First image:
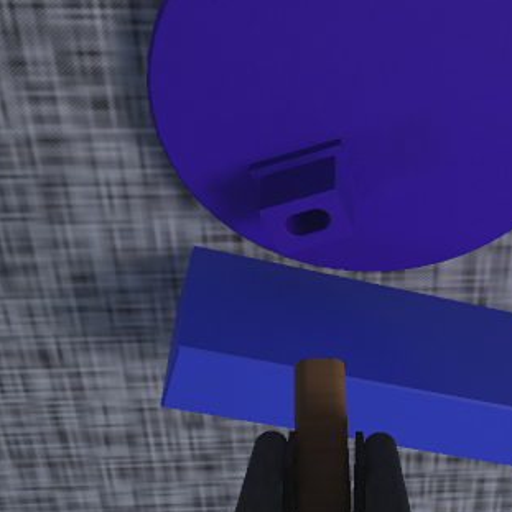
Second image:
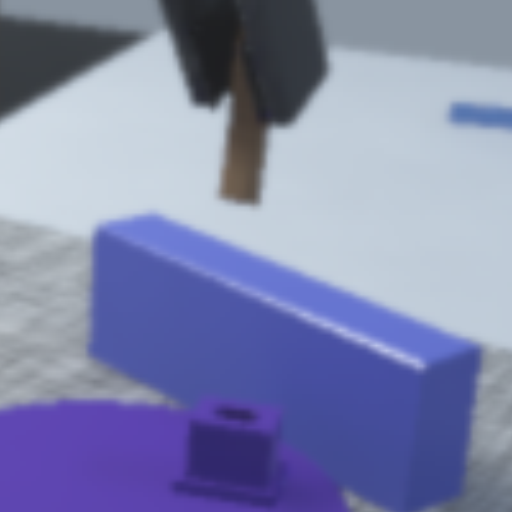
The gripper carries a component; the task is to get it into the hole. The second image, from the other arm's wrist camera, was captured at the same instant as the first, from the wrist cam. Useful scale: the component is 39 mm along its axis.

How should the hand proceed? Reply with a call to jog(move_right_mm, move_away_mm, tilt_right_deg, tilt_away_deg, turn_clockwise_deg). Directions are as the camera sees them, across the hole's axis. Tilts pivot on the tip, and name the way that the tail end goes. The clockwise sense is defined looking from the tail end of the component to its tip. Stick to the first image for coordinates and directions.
jog(-2.5, 1.7, -2, -8, -21)
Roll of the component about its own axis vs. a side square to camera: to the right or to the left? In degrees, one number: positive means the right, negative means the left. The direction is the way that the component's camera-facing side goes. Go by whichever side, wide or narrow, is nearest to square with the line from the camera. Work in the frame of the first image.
2
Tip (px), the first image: x=319, y=366
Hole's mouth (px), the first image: x=307, y=223
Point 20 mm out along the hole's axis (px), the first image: x=306, y=287
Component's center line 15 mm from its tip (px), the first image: x=321, y=442
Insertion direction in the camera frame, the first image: [-0.08, -0.59, 0.81]
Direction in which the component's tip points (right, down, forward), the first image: [-0.10, -0.69, 0.71]
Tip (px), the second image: x=238, y=201
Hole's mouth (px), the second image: x=237, y=413
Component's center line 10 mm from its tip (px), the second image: x=245, y=147
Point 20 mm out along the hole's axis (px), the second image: x=245, y=317
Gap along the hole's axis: 42 mm
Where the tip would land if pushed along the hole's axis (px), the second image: x=221, y=413
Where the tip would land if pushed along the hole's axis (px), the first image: x=319, y=216
